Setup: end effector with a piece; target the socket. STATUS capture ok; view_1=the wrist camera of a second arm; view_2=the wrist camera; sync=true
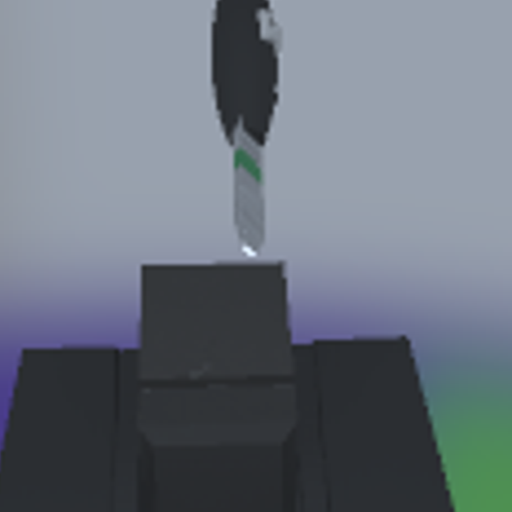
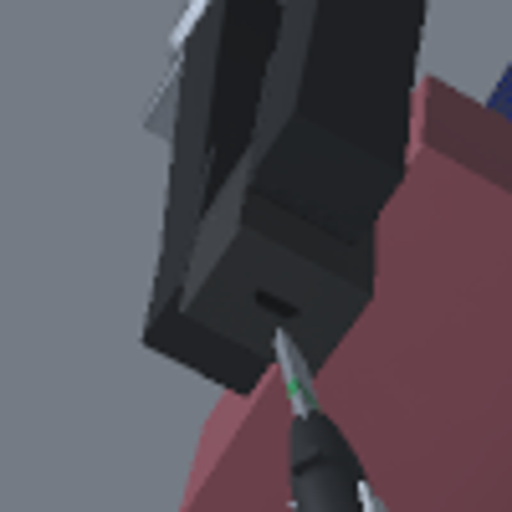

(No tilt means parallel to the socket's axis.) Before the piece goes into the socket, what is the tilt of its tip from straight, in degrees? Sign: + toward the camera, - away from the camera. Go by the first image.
-16°
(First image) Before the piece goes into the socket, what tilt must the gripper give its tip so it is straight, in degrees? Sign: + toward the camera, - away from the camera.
+16°
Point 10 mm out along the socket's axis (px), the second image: (269, 350)
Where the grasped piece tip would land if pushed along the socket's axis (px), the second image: (290, 280)
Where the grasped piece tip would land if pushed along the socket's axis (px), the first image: (253, 326)
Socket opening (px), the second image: (275, 306)
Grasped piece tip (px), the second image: (283, 335)
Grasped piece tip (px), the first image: (248, 250)
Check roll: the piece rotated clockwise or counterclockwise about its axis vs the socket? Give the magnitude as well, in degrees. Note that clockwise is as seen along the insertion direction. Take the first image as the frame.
Clockwise, 29°
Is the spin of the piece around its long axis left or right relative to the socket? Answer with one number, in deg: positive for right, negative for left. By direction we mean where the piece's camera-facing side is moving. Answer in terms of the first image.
-29
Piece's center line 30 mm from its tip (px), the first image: (244, 47)
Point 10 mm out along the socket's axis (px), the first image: (212, 263)
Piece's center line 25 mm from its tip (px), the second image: (330, 487)
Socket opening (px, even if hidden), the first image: (214, 326)
